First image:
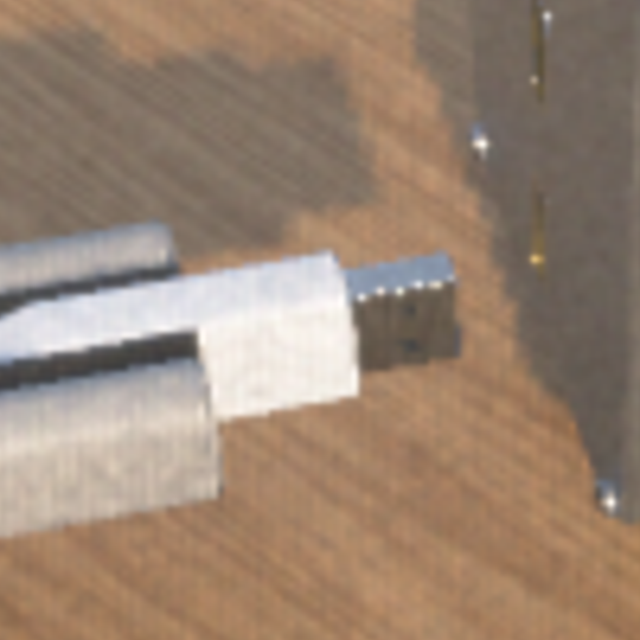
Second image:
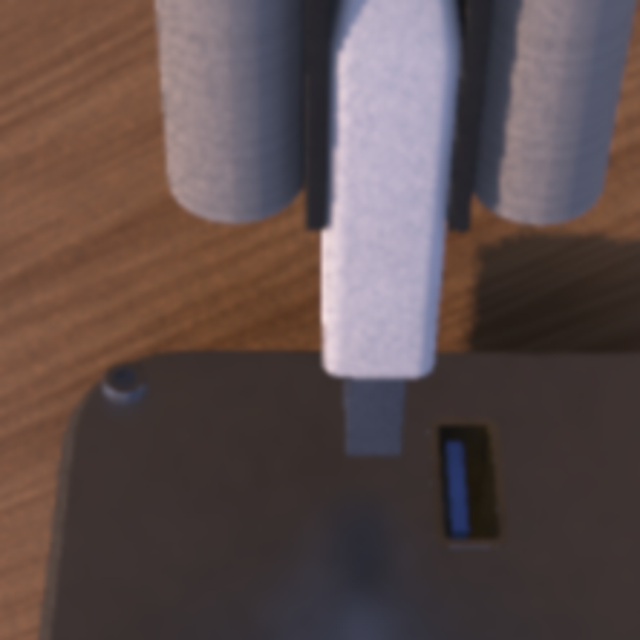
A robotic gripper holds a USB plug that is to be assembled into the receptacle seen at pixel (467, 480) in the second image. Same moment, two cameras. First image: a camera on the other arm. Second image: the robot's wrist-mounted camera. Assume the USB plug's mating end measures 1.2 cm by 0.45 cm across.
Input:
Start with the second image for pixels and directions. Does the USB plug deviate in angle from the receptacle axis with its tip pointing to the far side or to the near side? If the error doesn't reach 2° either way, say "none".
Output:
none

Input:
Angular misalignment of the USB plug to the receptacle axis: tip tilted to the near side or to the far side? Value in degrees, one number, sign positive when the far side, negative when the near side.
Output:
0.0
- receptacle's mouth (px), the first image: (539, 232)
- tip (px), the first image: (454, 305)
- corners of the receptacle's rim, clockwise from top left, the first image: (533, 175), (544, 204), (545, 287), (534, 258)
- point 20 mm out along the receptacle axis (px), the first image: (365, 262)
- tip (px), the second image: (371, 399)
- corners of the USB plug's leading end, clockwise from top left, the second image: (343, 344), (395, 344), (400, 457), (345, 456)
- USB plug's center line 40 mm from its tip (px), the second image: (389, 41)
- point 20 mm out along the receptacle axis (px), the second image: (485, 338)
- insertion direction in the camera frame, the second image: [0.00, 0.70, 0.71]
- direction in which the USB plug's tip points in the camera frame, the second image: [0.00, 0.70, 0.71]
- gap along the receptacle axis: 11.9 mm
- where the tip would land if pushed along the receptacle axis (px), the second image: (367, 480)
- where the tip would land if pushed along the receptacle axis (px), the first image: (559, 286)
